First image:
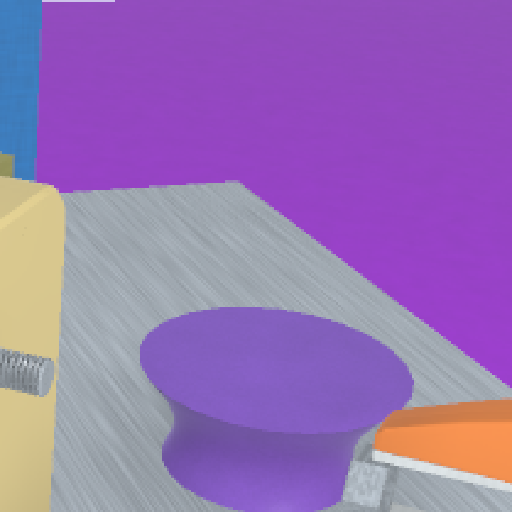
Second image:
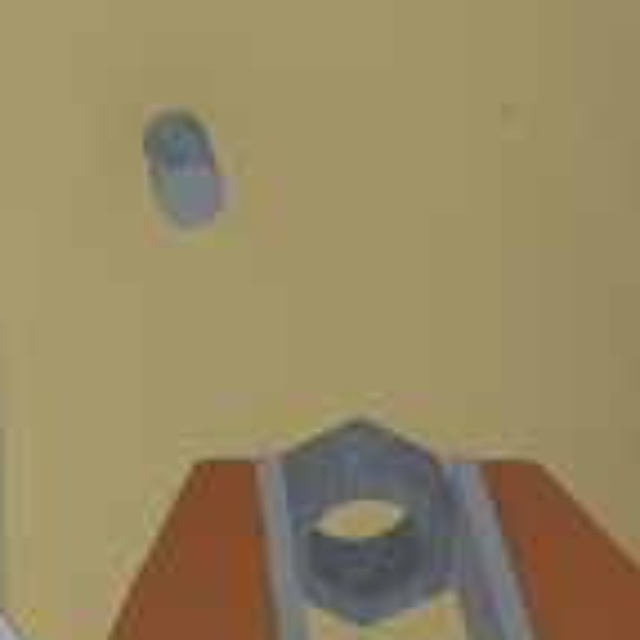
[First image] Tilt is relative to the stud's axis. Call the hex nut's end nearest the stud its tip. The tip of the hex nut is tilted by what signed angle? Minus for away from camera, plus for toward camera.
-7°

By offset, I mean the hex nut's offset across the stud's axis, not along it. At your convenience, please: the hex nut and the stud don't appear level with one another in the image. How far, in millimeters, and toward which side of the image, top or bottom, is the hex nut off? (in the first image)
Toward the bottom, 4 mm

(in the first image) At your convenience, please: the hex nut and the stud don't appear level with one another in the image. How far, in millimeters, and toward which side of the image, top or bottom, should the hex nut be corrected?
Toward the top, 4 mm

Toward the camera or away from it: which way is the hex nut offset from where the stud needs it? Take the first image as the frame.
Away

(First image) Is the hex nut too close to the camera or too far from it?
Too far
